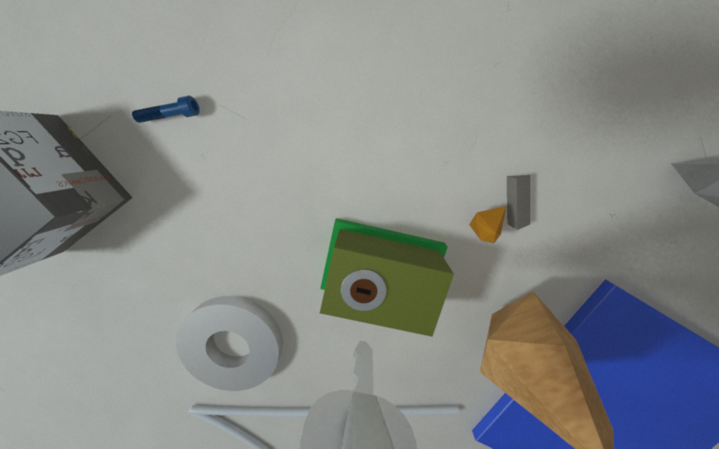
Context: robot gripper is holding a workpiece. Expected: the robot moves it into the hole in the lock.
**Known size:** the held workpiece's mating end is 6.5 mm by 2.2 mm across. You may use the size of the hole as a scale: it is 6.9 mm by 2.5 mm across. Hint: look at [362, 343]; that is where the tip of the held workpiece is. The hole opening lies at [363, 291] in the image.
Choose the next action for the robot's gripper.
It's lined up and straight, so guide it straight in.
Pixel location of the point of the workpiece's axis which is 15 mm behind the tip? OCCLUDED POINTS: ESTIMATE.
[361, 379]
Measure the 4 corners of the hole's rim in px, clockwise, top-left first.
[356, 287], [371, 290], [370, 295], [355, 292]
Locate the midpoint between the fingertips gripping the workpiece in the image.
[358, 412]
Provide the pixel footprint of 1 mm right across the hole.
2.2
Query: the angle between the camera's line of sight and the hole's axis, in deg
30 degrees
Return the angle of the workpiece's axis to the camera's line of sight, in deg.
39 degrees
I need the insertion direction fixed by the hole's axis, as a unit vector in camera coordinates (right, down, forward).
[0.01, -0.26, 0.97]
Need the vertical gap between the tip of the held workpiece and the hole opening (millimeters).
34.6 mm
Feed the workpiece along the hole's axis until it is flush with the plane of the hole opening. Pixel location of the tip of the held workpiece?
[363, 291]
